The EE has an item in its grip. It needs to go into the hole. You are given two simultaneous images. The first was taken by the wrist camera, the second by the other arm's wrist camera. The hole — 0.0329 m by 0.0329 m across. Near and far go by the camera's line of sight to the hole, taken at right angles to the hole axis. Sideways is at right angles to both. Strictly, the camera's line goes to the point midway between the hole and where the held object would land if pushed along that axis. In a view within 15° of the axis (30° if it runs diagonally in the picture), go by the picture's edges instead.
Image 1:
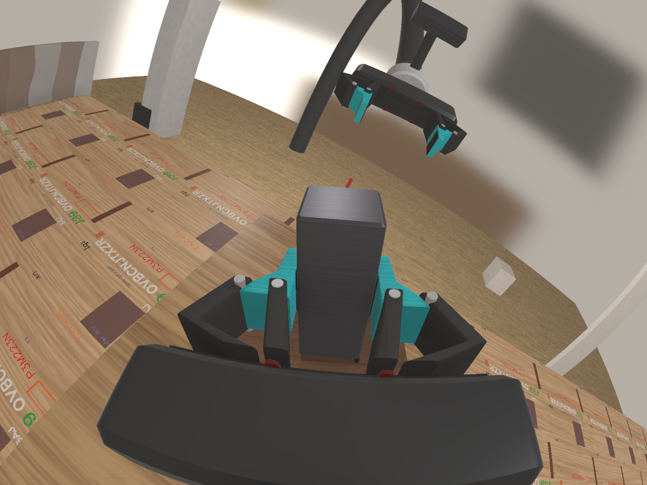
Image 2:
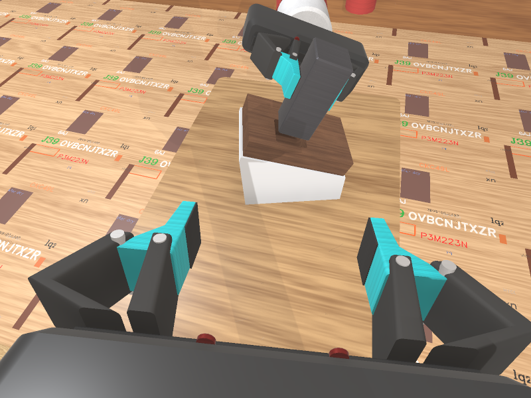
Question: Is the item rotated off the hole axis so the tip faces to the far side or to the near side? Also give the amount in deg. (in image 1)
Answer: Near side, 2°

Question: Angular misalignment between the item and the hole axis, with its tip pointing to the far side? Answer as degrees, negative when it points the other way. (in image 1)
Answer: -2

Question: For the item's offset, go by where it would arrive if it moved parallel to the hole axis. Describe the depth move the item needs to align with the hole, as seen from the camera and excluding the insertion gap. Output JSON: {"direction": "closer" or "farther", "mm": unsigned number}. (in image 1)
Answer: {"direction": "farther", "mm": 3}

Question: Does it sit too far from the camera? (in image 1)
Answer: No.

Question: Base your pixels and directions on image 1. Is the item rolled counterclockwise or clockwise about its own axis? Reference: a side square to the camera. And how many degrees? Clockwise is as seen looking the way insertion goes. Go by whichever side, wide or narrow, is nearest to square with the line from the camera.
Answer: 0°

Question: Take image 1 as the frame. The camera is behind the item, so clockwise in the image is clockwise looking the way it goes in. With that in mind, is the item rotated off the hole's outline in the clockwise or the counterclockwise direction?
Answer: It's rotated off in the clockwise direction.

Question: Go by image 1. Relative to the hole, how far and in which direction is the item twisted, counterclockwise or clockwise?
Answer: It's twisted 3° clockwise.
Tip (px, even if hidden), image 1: [331, 334]
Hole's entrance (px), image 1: [330, 338]
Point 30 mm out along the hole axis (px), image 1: [334, 304]
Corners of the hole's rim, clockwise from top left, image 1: [304, 316], [357, 318], [359, 363], [299, 360]
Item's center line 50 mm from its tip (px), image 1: [337, 263]
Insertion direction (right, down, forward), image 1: [-0.05, 0.82, 0.57]
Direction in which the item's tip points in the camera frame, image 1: [-0.04, 0.84, 0.54]
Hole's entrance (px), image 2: [290, 133]
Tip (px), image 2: [293, 126]
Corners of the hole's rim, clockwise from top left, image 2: [273, 118], [303, 126], [307, 148], [276, 141]
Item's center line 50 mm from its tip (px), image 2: [316, 84]
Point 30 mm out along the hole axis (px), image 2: [302, 110]
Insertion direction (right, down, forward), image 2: [-0.33, 0.57, 0.76]
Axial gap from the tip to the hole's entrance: 8 mm
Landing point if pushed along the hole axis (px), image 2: [290, 131]
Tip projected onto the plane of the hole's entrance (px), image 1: [330, 342]
